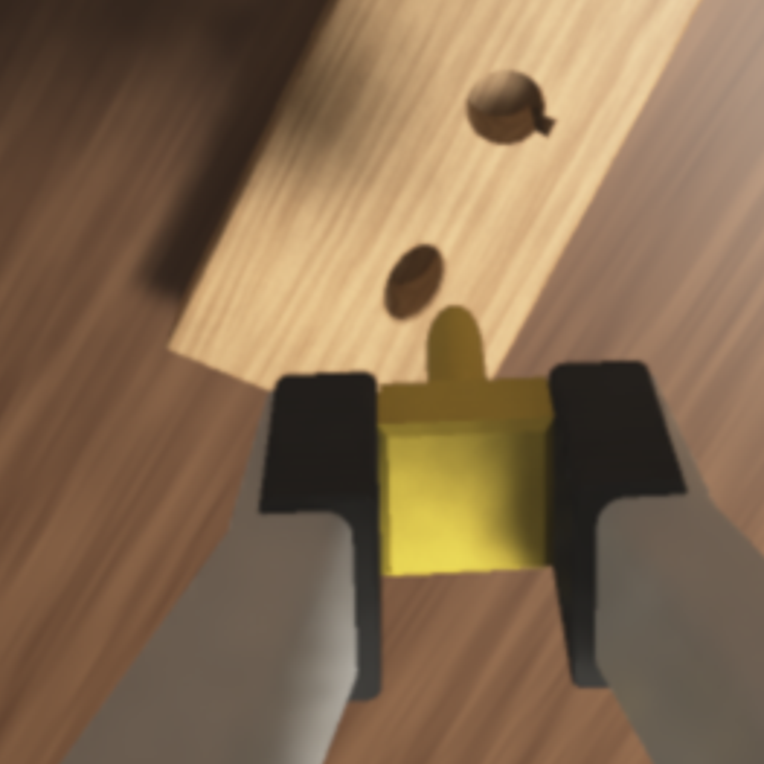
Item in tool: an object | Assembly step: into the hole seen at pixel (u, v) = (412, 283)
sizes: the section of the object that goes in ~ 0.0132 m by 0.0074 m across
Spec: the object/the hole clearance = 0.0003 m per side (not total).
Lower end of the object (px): [454, 351]
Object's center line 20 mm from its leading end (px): [462, 441]
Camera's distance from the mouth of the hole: 23.8 cm
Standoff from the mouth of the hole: 41.7 mm
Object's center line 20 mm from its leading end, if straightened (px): [458, 439]
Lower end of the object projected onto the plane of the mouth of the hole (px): [447, 215]
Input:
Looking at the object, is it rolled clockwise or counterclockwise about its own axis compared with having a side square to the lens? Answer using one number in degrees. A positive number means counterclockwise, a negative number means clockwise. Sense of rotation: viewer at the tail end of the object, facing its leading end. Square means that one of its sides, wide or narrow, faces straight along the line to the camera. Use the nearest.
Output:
-4
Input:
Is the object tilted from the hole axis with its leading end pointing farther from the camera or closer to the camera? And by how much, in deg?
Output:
1° closer
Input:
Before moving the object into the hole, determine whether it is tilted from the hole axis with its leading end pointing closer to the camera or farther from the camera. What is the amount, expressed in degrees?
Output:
1° closer
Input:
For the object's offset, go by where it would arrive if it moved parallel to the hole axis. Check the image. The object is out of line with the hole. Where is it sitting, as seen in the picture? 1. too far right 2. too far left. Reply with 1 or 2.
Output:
1
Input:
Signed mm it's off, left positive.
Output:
-5.6 mm
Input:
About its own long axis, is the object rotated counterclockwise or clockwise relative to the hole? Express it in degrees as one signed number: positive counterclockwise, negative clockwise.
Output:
27
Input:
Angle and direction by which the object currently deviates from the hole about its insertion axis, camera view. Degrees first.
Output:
27° counterclockwise
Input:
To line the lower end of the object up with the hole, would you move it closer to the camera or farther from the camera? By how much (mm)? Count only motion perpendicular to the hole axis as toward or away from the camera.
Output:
11.3 mm farther
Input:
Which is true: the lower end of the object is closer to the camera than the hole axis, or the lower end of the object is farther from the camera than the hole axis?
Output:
Closer
